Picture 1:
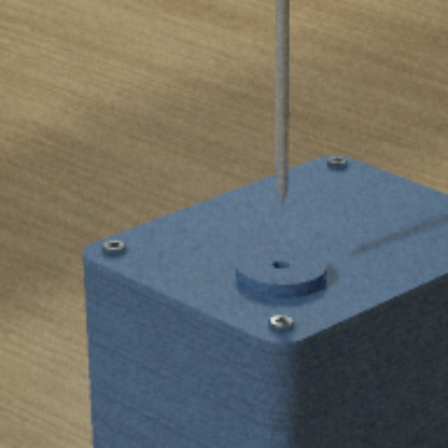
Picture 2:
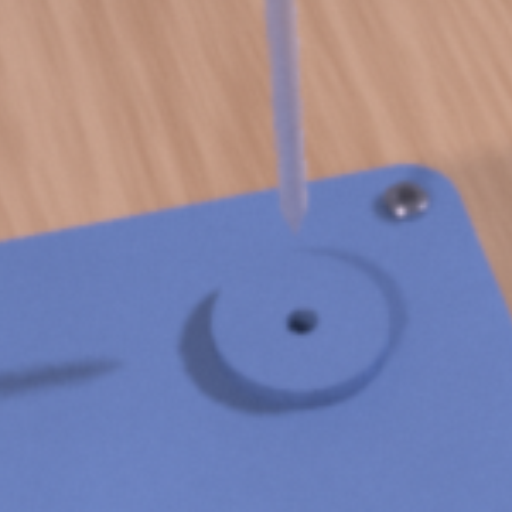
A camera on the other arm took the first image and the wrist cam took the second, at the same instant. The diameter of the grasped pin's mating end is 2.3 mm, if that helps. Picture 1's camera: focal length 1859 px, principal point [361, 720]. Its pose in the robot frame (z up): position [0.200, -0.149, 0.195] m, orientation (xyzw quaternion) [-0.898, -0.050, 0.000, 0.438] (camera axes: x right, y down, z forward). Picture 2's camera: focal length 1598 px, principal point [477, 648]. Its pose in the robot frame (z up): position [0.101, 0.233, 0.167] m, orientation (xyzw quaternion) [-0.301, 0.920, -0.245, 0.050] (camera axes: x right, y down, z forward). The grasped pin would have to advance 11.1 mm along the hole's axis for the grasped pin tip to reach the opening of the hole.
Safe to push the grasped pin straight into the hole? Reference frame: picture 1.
Yes. It's lined up and straight, so slide it straight in.
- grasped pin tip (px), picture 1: [282, 205]
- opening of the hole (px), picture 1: [281, 264]
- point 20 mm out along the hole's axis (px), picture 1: [283, 155]
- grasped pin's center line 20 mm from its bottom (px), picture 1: [282, 90]
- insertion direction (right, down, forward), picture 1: [-0.04, 0.79, 0.62]
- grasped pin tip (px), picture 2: [295, 233]
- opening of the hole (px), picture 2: [300, 320]
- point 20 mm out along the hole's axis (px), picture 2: [290, 154]
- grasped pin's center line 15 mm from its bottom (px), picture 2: [286, 99]
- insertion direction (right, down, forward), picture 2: [-0.06, 0.48, 0.87]
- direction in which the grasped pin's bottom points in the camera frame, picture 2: [-0.06, 0.45, 0.89]
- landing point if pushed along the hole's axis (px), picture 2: [300, 320]
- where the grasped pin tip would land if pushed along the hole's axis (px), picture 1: [281, 264]
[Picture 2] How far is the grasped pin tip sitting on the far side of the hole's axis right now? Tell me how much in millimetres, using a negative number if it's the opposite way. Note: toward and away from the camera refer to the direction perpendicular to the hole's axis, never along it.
0.0
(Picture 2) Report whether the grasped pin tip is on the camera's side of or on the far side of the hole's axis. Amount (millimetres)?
0.0 mm
